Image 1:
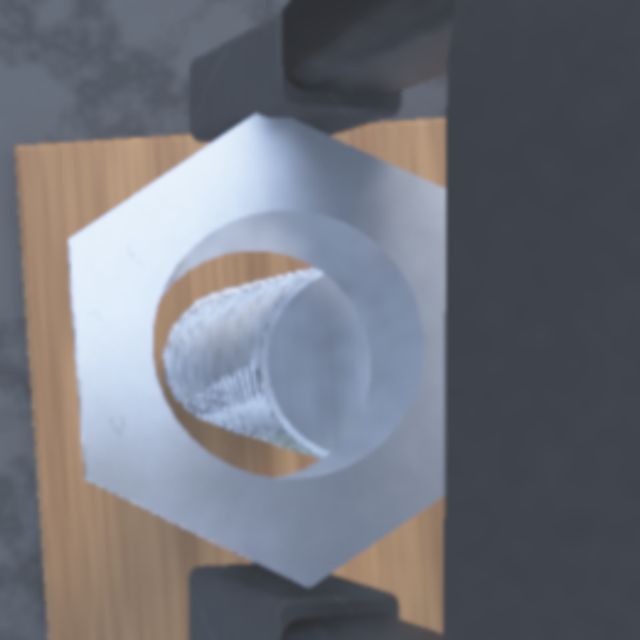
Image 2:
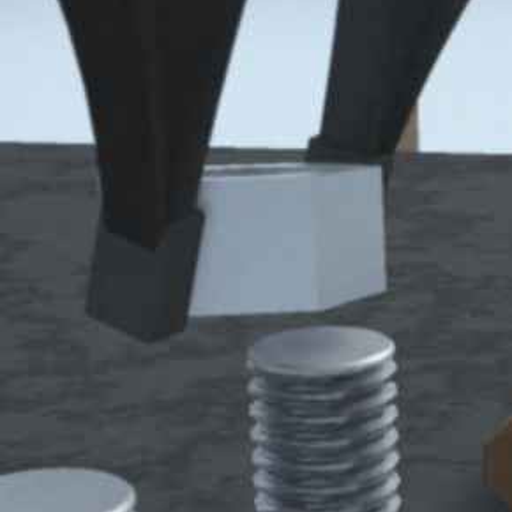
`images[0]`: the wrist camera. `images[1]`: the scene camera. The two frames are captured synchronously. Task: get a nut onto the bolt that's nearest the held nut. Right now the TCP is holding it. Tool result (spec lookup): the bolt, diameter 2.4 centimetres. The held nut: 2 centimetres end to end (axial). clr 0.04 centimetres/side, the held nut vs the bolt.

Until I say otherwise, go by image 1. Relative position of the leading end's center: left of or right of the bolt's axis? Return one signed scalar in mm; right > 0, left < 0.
-13.6
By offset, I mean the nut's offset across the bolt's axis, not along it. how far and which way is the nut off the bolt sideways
13.6 mm left
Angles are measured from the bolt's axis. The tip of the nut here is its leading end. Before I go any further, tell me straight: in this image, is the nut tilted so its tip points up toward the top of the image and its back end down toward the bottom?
No
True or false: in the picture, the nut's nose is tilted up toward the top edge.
False
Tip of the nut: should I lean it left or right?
Left.
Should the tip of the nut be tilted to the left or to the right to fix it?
The tip should be tilted to the left.
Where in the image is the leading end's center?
(254, 363)
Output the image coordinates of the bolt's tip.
(362, 362)
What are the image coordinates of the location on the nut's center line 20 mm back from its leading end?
(286, 343)
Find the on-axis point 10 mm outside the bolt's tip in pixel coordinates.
(391, 362)
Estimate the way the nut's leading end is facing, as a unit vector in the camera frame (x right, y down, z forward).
[0.04, 0.09, 1.00]
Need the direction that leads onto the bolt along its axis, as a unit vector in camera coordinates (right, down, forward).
[-0.03, -0.01, 1.00]
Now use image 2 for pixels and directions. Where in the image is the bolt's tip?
(321, 345)
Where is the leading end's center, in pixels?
(247, 298)
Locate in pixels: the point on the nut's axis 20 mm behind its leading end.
(241, 174)
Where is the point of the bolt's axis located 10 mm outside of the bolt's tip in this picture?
(318, 283)
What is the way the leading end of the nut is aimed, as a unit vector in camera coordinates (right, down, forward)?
[0.03, 0.99, 0.11]
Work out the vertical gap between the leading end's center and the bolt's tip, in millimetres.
6.2 mm
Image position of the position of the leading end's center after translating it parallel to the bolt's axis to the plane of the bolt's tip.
(249, 336)
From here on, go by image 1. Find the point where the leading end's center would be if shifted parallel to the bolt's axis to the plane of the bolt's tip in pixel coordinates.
(243, 363)
